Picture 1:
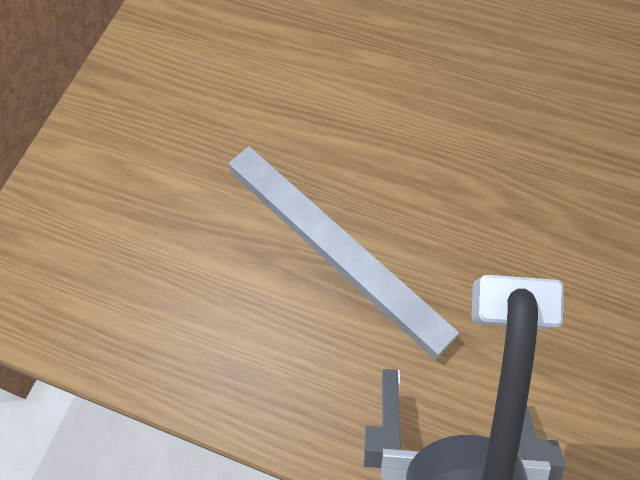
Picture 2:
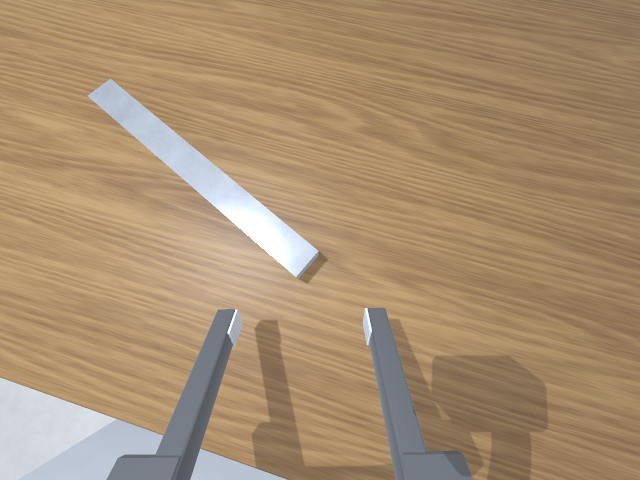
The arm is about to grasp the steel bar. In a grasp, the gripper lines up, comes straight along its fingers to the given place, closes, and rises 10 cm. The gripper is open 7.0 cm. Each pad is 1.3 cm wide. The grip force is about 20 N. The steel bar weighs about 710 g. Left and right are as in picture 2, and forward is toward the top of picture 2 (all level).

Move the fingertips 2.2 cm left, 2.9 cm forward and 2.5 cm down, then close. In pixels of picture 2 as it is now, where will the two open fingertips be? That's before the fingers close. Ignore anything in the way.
[225, 269] and [324, 268]

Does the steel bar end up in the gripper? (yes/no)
no

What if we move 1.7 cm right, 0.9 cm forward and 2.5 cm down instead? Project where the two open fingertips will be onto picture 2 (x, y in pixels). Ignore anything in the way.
[278, 298] and [380, 297]

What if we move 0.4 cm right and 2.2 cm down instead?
[257, 313] and [362, 312]

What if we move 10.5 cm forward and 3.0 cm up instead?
[237, 120] and [365, 119]
